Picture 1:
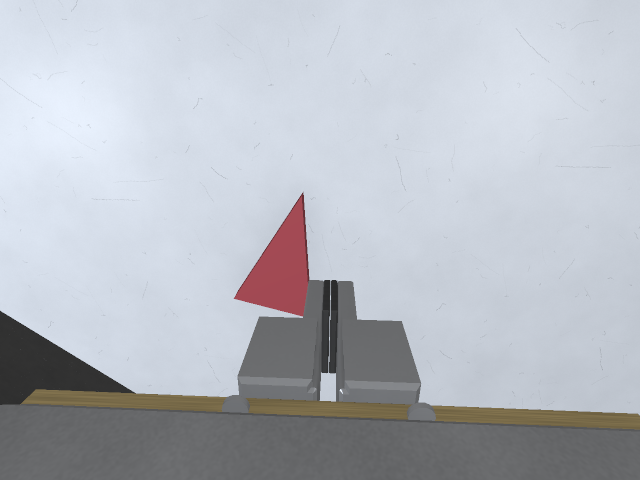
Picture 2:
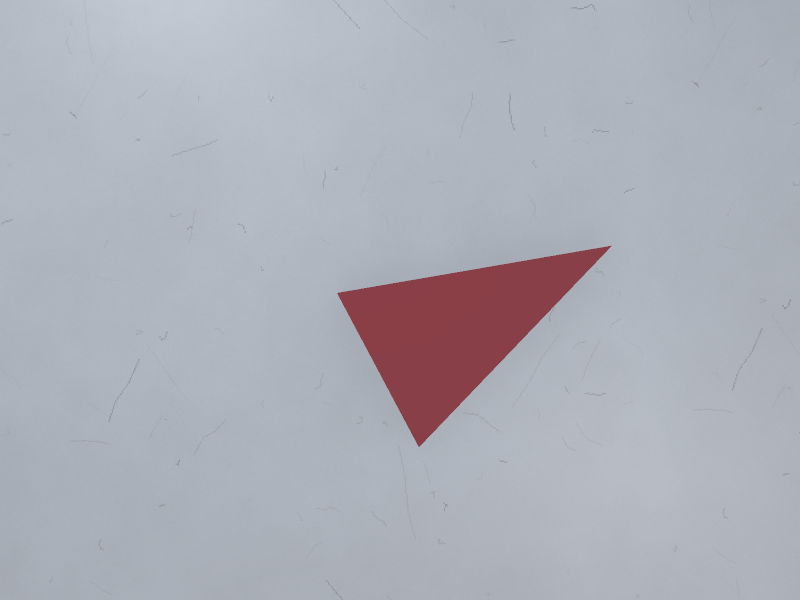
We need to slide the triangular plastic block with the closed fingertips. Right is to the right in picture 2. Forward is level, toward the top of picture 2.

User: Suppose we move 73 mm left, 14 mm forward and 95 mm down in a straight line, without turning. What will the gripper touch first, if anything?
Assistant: Nothing
